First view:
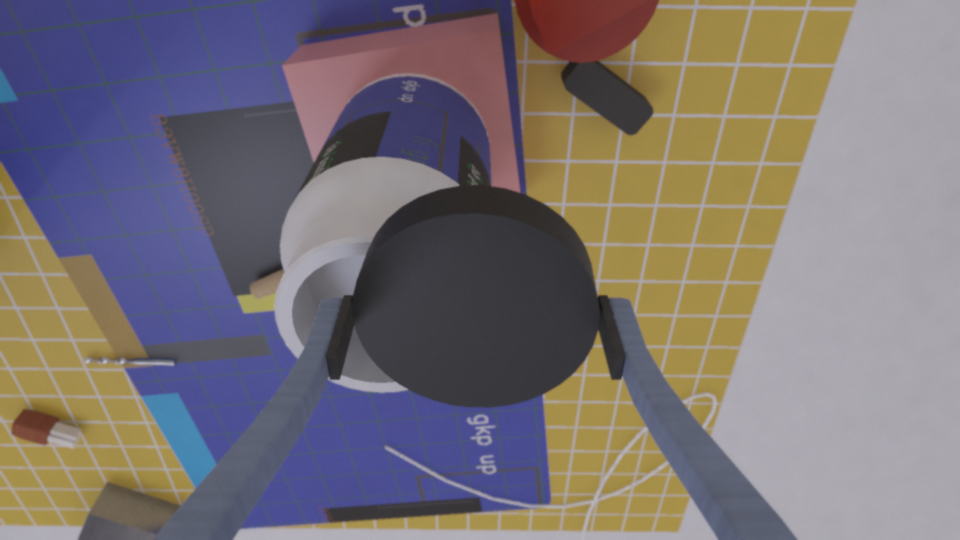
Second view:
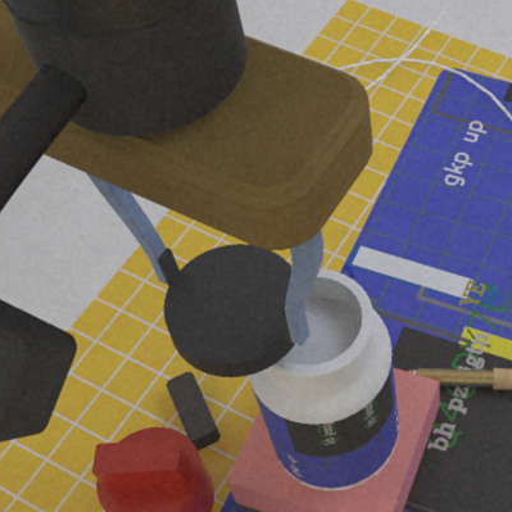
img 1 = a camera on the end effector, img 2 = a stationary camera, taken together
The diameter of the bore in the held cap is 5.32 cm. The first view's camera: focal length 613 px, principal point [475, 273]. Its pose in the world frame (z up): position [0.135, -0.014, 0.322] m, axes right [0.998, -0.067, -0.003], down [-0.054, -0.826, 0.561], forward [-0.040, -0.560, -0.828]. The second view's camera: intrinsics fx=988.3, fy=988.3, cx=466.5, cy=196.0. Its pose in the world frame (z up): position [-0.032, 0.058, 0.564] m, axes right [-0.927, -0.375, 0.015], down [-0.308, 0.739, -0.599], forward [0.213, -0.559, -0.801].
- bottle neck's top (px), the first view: [374, 323]
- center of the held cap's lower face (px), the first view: [477, 287]
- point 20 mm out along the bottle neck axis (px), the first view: [362, 377]
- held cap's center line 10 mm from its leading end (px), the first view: [475, 313]
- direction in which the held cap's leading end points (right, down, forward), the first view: [0.05, -0.57, 0.82]
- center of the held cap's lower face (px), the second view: [237, 316]
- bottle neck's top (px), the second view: [311, 319]
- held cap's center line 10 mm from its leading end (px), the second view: [234, 304]
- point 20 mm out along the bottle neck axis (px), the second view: [306, 295]
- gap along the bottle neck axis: 0.36 cm
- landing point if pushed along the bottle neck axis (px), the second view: [239, 321]
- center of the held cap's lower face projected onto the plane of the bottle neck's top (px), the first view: [477, 279]

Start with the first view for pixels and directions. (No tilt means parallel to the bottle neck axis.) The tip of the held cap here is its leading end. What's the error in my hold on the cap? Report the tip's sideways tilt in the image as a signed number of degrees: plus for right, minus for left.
2.7°

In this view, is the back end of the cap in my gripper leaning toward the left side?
Yes

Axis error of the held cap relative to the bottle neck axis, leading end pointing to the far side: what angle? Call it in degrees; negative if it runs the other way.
-0.9

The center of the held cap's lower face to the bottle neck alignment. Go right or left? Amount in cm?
left, 2.48 cm

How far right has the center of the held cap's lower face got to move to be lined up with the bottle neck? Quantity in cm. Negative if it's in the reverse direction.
-2.48

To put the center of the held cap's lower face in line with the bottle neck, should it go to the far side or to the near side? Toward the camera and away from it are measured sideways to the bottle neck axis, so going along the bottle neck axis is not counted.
far side

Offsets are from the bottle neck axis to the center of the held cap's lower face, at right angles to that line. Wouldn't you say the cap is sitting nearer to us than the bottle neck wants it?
Yes

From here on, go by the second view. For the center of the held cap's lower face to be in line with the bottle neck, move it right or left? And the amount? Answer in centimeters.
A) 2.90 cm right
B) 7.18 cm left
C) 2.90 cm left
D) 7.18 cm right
A

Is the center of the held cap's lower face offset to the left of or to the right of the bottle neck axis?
left
